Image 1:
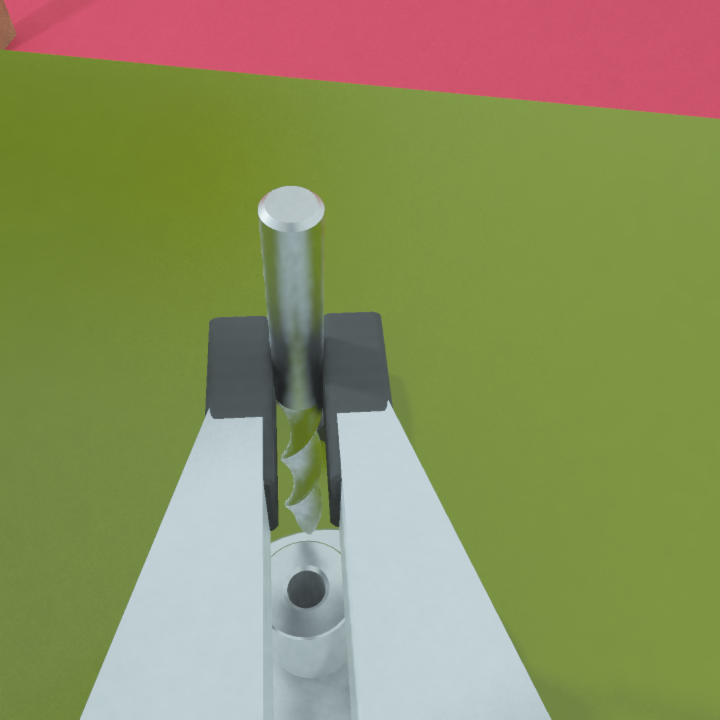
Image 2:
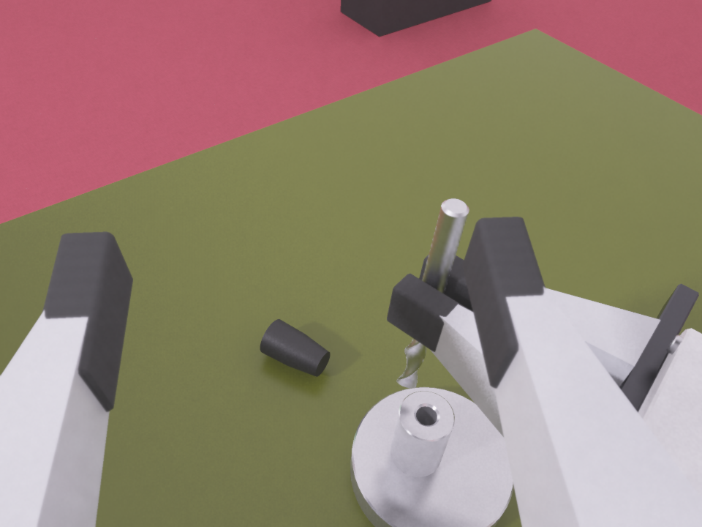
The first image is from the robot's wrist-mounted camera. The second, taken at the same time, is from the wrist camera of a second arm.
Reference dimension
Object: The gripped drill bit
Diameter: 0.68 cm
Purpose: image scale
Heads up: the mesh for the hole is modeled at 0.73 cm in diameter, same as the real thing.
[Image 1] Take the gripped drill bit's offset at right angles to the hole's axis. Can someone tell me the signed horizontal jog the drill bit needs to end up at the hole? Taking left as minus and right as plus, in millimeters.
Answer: -1 mm
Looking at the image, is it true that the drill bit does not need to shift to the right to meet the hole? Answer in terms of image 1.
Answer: Yes
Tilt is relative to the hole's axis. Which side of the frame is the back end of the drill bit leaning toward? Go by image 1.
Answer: Right
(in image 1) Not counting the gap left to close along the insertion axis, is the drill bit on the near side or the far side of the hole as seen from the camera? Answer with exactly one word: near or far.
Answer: far
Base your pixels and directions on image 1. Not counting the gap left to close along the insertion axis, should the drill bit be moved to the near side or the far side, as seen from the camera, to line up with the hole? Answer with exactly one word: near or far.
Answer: near
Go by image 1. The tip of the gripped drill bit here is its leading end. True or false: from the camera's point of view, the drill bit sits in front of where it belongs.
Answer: False
